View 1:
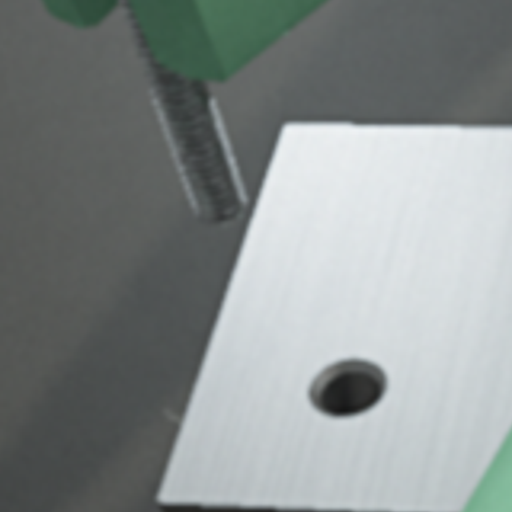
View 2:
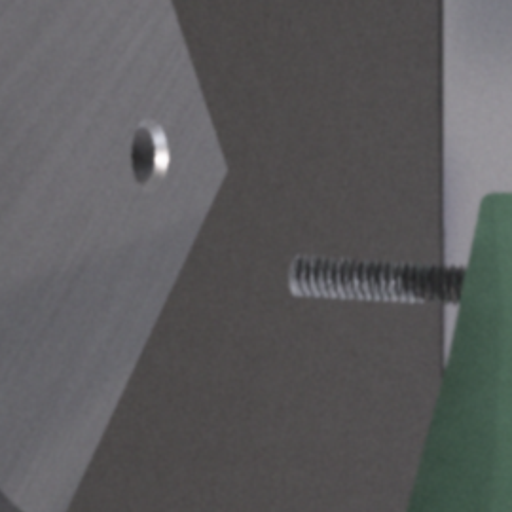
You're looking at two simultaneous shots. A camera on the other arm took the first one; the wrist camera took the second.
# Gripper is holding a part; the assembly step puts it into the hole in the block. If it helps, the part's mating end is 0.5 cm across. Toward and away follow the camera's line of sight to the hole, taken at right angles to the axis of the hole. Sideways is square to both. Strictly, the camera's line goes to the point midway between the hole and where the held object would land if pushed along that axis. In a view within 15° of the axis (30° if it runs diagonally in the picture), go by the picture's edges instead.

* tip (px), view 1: [222, 210]
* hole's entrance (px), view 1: [348, 387]
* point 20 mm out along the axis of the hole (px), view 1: [301, 243]
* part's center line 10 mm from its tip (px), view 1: [194, 130]
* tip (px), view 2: [295, 275]
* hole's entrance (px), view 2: [150, 155]
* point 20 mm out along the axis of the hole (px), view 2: [320, 168]
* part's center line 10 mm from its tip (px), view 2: [379, 280]
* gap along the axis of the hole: 17.0 mm
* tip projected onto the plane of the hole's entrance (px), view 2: [155, 264]
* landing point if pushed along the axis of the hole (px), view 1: [266, 331]

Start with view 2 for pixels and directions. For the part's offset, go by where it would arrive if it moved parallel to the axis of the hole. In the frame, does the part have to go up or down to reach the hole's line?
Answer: It has to go up in the frame.

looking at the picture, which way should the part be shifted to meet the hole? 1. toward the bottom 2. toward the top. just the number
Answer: 2

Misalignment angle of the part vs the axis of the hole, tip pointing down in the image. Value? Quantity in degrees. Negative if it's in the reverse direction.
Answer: +1

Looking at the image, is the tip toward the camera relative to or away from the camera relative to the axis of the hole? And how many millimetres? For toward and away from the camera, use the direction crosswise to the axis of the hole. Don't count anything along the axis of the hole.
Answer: 2.5 mm away

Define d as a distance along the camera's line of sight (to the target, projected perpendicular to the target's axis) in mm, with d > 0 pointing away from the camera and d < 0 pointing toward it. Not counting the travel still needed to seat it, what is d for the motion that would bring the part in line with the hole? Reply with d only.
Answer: -2.5
